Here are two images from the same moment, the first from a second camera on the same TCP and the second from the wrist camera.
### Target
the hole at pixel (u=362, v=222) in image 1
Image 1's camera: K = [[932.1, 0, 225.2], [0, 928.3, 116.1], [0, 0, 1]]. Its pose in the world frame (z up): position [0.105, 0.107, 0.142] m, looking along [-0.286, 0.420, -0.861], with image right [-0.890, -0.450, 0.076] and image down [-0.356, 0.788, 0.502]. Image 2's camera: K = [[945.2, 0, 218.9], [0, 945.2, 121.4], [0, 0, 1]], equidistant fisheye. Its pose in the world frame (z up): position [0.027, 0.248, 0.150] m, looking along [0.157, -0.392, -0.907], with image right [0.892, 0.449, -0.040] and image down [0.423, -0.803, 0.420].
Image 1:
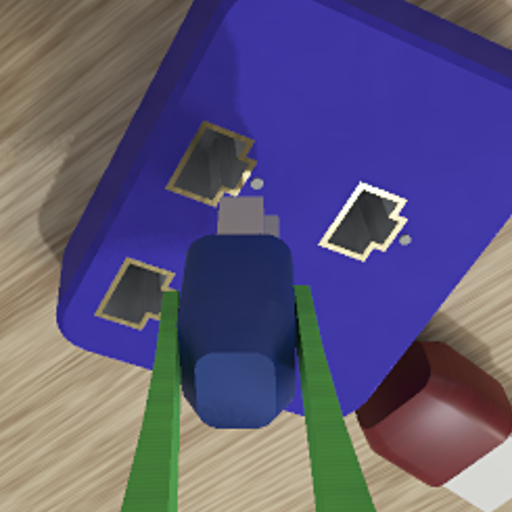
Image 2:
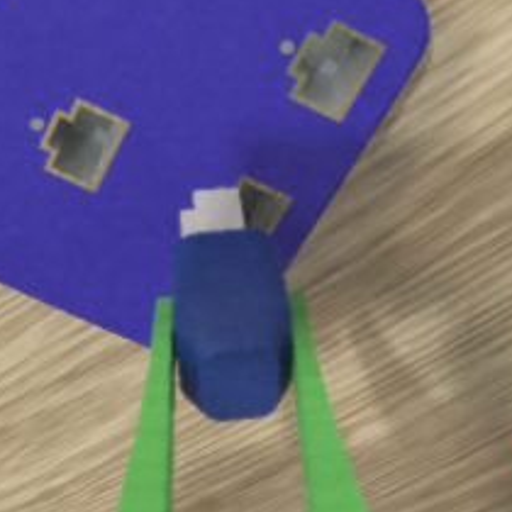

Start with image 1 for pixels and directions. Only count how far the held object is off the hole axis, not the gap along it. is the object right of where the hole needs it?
no

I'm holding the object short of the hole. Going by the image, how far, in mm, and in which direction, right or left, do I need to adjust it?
19 mm, right

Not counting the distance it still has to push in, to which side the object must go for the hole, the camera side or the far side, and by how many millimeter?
To the far side, 12 mm.

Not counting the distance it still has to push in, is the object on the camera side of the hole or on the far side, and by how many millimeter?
On the camera side, 12 mm.

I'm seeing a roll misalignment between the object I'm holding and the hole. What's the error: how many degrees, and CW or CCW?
29.1° CCW

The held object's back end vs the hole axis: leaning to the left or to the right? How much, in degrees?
left, 5.6°

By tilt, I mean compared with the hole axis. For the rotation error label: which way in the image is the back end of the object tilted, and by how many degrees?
Left, 5.6°

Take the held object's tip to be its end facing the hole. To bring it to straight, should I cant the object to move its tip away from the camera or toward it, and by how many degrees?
Tip toward the camera, 5.3°

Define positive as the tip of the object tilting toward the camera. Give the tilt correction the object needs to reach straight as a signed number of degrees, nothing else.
5.3

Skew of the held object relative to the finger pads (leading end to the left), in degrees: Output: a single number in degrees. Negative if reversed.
-3.3
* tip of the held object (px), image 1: (243, 228)
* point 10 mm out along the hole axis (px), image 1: (375, 260)
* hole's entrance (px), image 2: (86, 146)
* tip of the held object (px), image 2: (217, 220)
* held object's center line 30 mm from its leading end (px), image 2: (235, 354)
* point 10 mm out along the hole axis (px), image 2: (75, 175)
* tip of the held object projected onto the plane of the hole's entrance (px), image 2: (219, 189)
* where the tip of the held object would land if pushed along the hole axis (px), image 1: (237, 192)

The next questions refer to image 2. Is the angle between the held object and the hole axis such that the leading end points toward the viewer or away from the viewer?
toward

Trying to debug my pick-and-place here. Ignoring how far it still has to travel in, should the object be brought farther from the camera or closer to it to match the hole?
Closer

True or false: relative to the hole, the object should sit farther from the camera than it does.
False

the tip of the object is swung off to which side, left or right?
left
